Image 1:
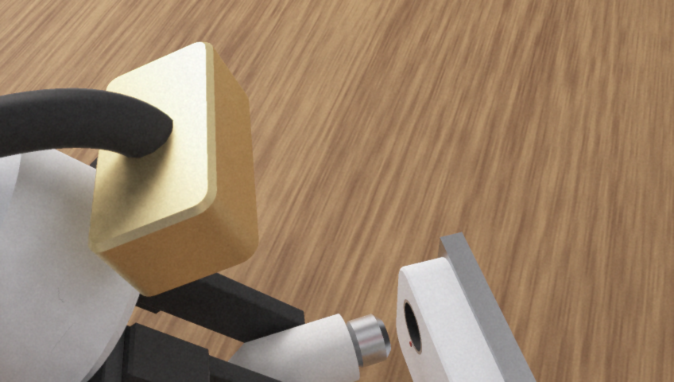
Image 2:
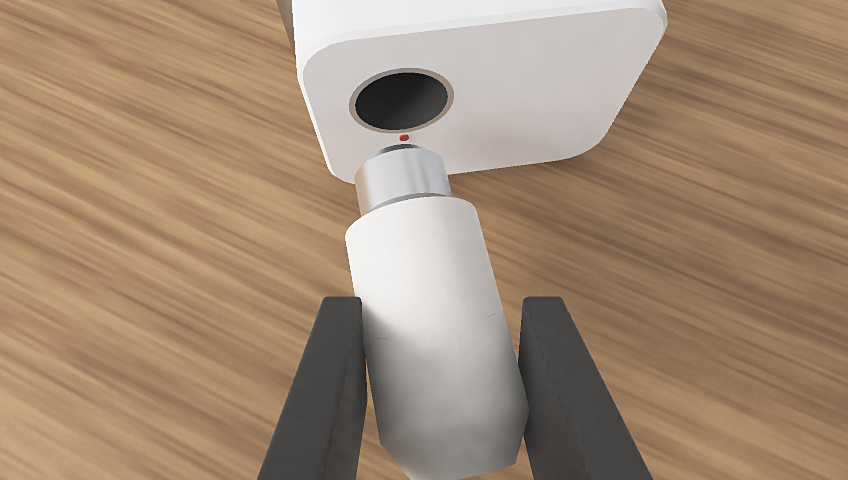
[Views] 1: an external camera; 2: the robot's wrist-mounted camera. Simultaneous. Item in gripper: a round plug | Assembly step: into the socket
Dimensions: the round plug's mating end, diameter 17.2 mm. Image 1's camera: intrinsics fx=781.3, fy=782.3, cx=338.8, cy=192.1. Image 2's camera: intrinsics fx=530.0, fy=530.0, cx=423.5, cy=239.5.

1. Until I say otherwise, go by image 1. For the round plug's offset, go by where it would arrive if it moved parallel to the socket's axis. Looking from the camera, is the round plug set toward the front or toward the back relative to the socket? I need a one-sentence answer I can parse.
It is set toward the back.

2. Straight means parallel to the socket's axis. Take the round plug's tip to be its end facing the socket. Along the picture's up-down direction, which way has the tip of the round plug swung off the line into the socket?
Upward

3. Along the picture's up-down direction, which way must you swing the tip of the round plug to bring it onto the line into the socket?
Downward

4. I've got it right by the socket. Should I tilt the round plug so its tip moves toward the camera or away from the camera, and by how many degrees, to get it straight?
Tip toward the camera, 2°

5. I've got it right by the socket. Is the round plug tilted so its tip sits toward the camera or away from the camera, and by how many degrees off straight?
Tip away from the camera, 2°

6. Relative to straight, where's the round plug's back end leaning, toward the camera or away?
It's leaning toward the camera.
